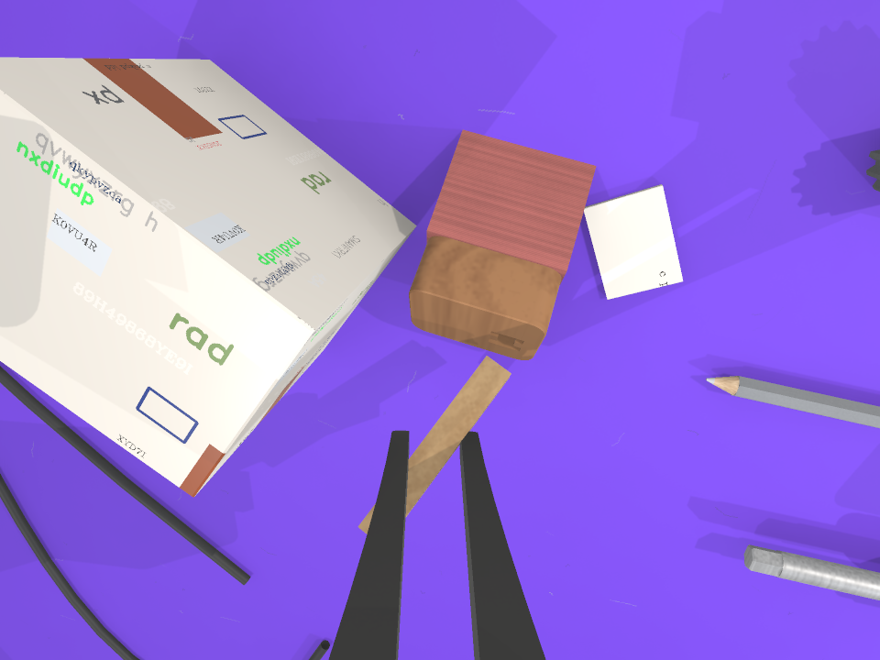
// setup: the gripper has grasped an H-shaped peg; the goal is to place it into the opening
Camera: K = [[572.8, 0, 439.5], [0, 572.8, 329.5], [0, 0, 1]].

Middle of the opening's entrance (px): [505, 341]
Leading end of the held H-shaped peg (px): [498, 366]
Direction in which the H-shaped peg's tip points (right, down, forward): [0.61, -0.79, 0.13]
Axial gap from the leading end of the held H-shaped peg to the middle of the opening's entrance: 7.1 mm
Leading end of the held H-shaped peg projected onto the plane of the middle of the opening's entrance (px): [504, 346]
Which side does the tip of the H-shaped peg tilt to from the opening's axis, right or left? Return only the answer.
Right
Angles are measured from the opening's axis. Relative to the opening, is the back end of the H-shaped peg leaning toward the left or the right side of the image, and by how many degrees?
Toward the left side, 20 degrees
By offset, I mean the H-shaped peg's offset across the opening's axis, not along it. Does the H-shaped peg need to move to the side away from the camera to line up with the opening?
No
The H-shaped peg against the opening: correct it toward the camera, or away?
toward the camera
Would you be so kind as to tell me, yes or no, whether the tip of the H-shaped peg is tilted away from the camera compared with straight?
No
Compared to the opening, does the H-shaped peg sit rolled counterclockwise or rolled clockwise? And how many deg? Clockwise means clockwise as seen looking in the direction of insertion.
0 degrees
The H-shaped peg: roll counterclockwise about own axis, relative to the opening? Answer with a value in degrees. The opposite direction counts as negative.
0
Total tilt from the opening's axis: 22 degrees
